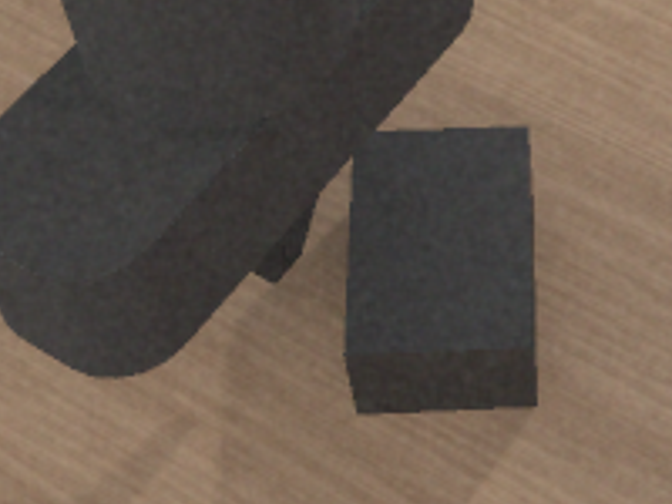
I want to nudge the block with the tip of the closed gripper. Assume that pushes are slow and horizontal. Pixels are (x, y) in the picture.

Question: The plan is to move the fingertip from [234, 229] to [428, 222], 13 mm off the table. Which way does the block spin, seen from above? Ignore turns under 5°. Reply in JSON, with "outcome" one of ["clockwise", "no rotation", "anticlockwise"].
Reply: {"outcome": "clockwise"}
